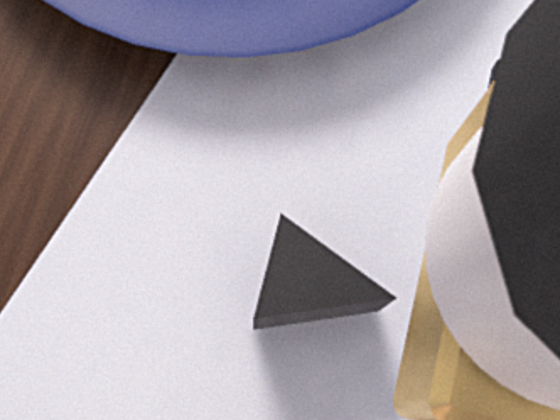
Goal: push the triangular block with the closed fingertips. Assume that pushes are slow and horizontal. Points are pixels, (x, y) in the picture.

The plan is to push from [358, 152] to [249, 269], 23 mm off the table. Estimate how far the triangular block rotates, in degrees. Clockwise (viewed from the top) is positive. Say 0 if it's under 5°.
-65
